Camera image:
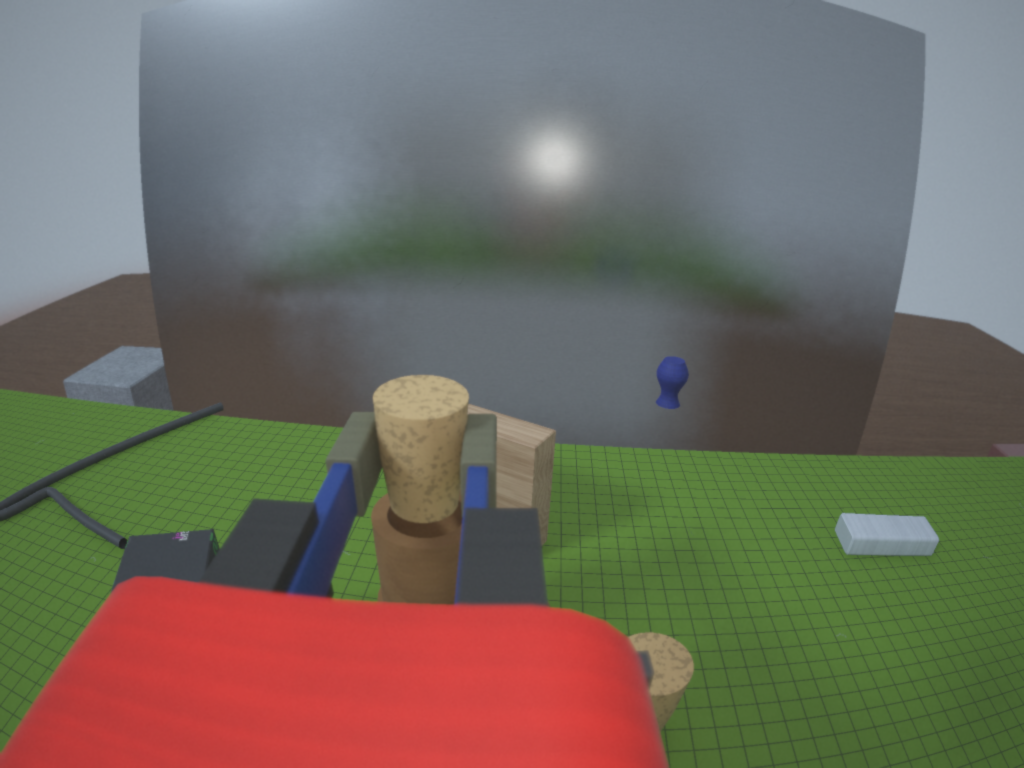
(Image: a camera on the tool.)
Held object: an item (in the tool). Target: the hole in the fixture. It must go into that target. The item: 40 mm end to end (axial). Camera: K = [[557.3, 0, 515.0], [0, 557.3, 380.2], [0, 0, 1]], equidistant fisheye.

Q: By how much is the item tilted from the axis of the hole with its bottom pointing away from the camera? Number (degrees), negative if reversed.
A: 3

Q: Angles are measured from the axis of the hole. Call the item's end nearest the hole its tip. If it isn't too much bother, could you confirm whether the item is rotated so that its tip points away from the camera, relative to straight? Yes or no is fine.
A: Yes

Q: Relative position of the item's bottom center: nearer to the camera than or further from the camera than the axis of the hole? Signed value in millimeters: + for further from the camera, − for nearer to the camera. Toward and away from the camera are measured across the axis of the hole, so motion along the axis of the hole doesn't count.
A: -2.8

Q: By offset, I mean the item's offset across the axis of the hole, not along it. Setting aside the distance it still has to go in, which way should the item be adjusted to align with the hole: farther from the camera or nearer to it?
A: Farther

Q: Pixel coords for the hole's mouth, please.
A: (426, 513)

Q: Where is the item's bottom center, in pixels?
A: (424, 500)

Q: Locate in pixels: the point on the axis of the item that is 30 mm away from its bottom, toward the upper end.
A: (421, 423)

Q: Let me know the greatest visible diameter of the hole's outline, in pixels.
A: 79 px

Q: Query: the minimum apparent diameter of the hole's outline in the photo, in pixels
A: 47 px

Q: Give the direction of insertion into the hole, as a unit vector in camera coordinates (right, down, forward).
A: [-0.04, 0.92, 0.39]

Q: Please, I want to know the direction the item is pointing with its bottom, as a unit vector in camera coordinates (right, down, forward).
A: [-0.06, 0.90, 0.43]

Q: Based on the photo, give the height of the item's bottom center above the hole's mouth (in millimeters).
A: 7.4 mm

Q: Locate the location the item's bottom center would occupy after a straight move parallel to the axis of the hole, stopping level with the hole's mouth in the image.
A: (425, 518)
